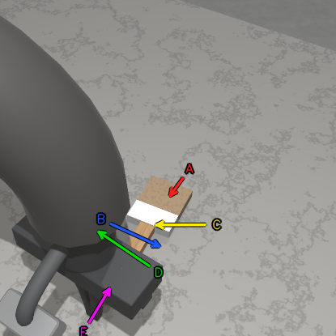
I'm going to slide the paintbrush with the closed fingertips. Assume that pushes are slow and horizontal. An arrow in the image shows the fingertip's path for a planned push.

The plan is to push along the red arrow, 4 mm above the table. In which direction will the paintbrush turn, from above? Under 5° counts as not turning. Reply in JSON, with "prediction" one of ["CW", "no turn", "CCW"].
{"prediction": "no turn"}
